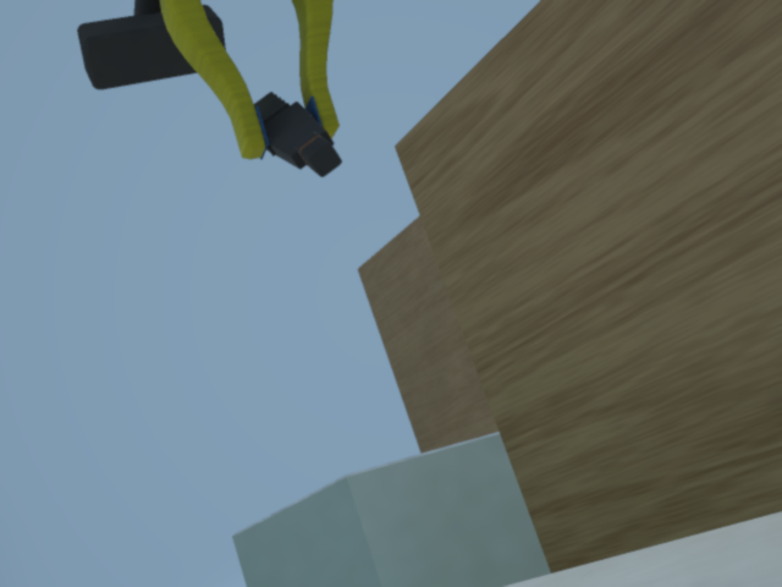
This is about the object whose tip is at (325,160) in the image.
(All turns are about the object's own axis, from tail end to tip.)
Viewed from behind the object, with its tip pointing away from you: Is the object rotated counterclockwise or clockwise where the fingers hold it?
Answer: Clockwise
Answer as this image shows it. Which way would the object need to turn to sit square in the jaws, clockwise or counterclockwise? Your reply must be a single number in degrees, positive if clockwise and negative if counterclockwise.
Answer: 26
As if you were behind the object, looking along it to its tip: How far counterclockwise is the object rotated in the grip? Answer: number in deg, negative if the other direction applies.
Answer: -26
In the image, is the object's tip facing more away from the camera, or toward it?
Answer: Toward
